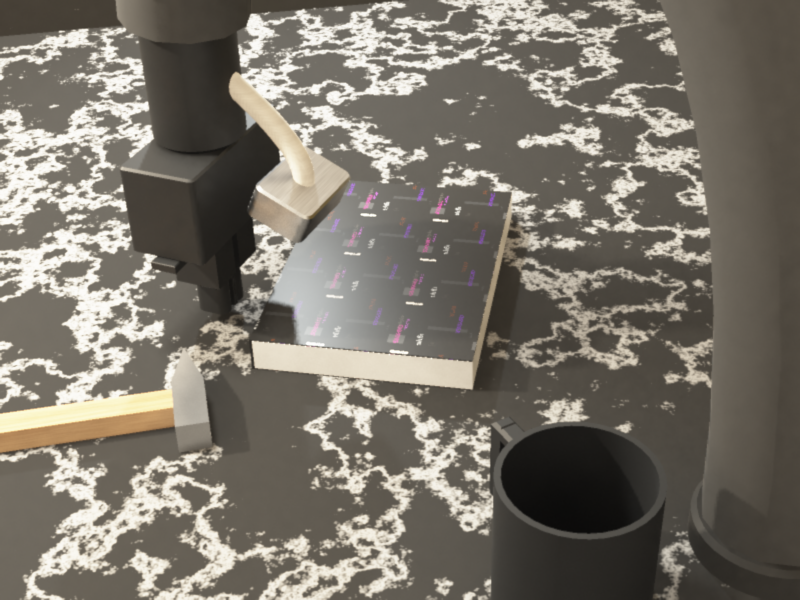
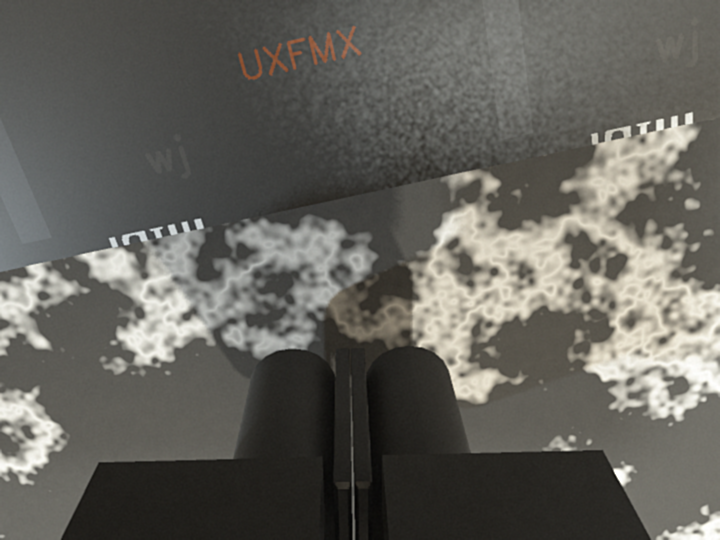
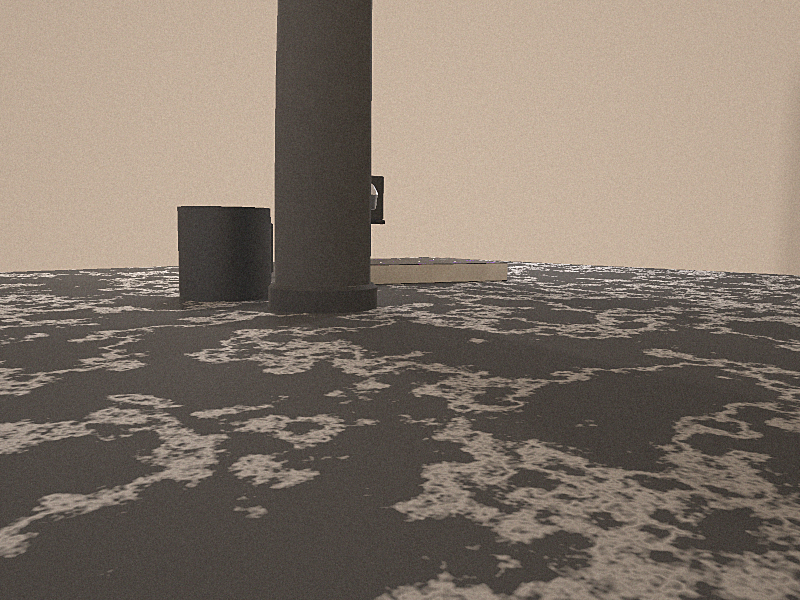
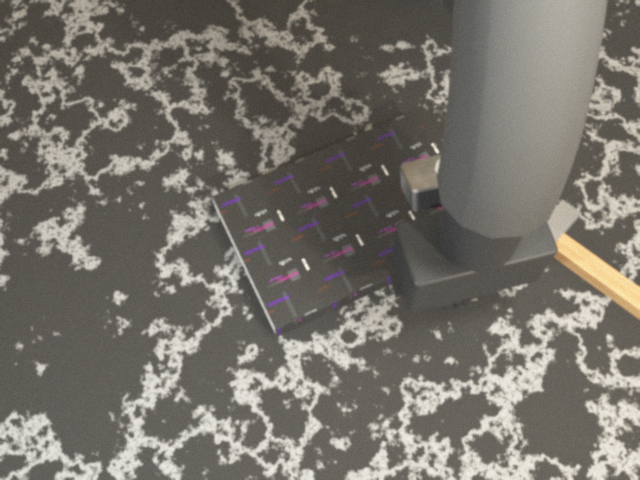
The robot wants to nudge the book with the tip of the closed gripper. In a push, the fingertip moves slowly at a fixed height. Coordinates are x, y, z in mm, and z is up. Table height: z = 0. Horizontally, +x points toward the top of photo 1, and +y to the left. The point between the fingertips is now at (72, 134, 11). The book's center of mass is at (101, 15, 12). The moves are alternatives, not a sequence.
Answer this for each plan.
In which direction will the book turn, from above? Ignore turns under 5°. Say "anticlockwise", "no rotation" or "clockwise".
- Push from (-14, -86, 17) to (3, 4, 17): clockwise
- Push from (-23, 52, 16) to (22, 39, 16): no rotation
